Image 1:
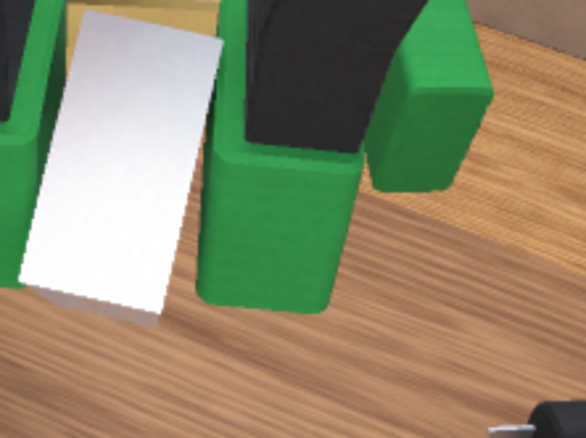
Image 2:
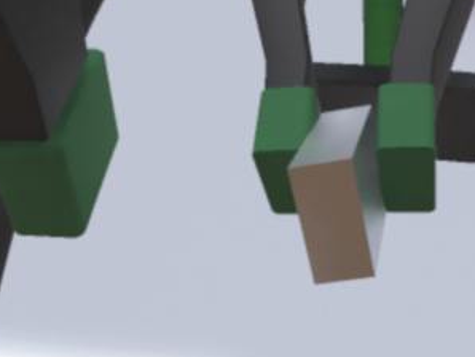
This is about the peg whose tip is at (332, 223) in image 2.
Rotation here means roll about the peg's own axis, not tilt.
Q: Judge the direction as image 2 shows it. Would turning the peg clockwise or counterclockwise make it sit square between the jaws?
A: Clockwise

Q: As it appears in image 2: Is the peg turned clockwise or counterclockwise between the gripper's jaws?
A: Counterclockwise

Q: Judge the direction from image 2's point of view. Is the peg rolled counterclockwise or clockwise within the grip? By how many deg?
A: Counterclockwise, 8.0 degrees

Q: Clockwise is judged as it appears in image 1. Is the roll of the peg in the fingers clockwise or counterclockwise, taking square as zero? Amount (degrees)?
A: Clockwise, 8.0 degrees
